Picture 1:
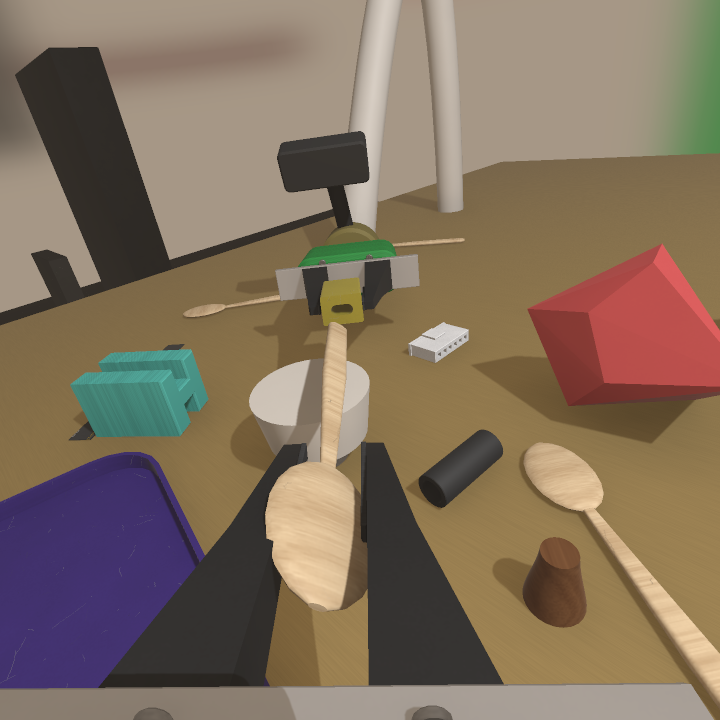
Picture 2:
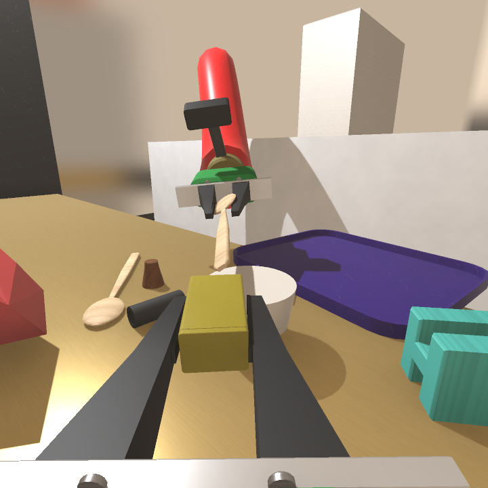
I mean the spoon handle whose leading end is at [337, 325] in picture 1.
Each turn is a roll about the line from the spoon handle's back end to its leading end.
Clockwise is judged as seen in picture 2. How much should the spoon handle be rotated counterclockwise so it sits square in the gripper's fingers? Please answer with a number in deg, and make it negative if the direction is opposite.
-31

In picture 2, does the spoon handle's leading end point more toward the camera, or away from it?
toward

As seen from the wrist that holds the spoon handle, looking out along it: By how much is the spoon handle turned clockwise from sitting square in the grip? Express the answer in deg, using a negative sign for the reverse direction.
31
